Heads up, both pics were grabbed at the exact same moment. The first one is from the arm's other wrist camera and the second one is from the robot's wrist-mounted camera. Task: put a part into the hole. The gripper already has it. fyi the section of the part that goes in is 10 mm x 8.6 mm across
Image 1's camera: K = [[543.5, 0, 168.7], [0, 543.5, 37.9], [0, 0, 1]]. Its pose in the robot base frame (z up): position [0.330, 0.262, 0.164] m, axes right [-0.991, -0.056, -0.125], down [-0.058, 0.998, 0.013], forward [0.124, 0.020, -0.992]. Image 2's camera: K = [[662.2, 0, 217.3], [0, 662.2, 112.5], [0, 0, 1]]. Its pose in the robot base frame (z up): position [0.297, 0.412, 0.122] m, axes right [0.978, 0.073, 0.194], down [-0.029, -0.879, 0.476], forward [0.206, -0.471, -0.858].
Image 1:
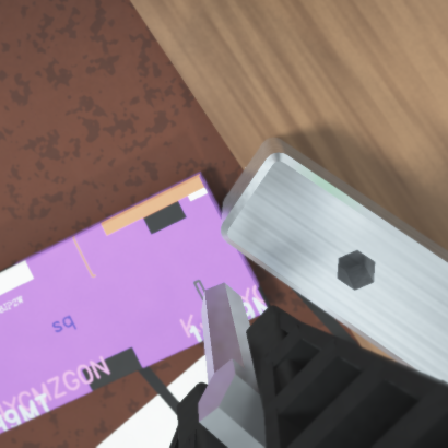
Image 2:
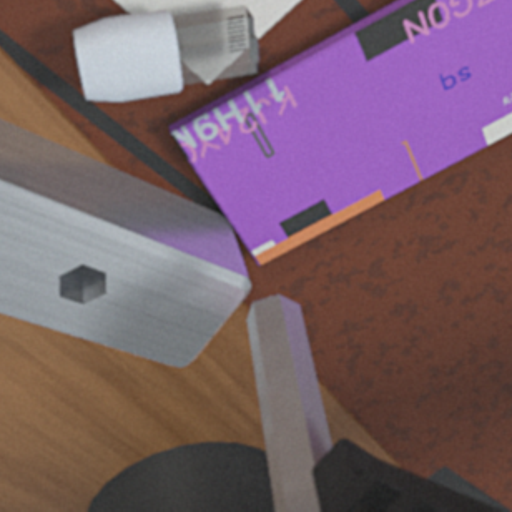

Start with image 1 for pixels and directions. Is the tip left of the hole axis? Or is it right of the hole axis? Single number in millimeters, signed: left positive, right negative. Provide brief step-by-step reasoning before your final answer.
Tip at (221, 303), hole at (356, 270)
Gap along the axis ≈ 15.5 mm
Pushed straight in, it lands at (222, 273)
Its miss has a component of 131.2 px left
Scale that way ≈ 3.92 px/mm
Offset = 131.2 / 3.92 = 33.5 mm
=> +33.5
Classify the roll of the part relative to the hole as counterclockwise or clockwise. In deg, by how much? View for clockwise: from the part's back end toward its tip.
5° clockwise
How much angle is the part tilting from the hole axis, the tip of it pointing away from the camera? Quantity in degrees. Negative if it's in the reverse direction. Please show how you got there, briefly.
Tip at (221, 303)
30 mm back along its center line: (233, 365)
If it were straight, that would be at (216, 387)
The difference has a component of 18.2 px closer to the camera
At about 5.65 px/mm, that's 18.2 / 5.65 = 3.2 mm
Its back end leans asin(3.2 / 30) = 6° that way, so its tip points farther from the camera
=> +6
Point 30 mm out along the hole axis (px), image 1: (388, 336)
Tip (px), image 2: (272, 309)
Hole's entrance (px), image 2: (83, 284)
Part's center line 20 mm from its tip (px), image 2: (292, 415)
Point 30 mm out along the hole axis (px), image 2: (86, 419)
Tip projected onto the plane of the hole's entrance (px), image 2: (252, 253)
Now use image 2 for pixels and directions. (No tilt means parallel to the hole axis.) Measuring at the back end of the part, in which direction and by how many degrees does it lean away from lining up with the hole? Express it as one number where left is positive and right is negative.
+7°
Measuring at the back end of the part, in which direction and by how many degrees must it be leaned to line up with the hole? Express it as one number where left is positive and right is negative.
-7°
